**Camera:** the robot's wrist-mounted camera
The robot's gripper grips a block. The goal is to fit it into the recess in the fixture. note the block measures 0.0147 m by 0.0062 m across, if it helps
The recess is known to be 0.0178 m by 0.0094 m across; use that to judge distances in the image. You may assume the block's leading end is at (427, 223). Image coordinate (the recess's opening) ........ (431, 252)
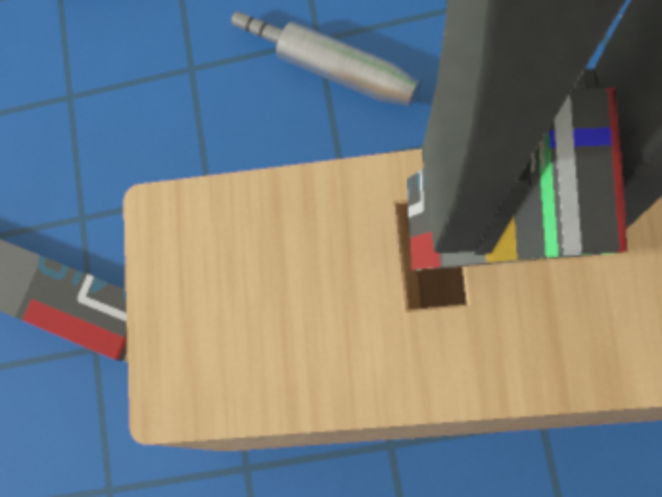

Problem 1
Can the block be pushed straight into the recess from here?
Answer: Not yet. Tilt the block's top 13° left and 10° up in the image, pivoting on its tip. Turn it 2° counterclockwise, as seen from its top. Move the block 4 mm down in the image. Then push it straight in.
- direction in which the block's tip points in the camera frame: [-0.02, 0.10, 1.00]
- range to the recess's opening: 17.4 cm
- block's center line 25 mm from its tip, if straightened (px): (416, 182)
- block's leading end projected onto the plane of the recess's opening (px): (428, 226)
